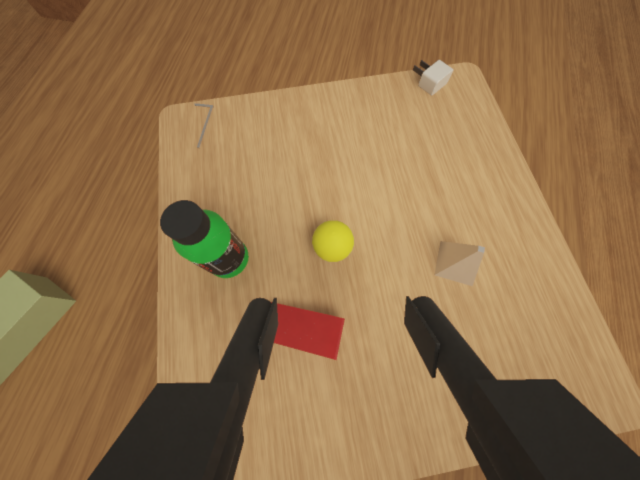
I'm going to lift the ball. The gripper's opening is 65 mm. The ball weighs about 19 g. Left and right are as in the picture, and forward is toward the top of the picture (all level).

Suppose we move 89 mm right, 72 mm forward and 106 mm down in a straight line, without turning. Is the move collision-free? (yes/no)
no
